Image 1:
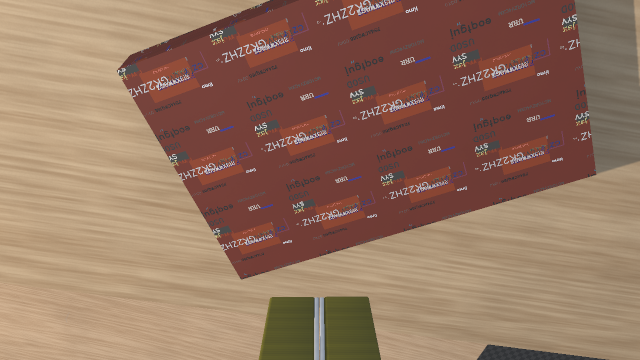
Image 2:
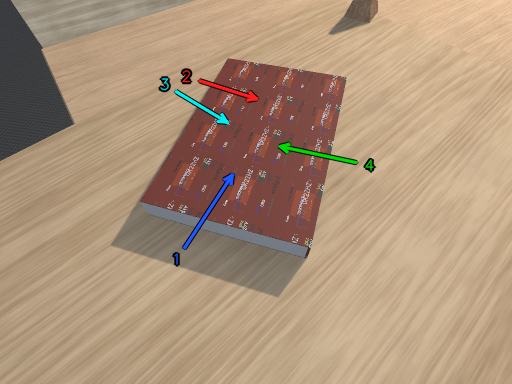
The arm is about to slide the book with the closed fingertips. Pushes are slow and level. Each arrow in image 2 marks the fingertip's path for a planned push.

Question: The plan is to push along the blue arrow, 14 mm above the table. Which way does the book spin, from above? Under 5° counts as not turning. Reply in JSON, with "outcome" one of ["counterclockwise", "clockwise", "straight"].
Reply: {"outcome": "straight"}
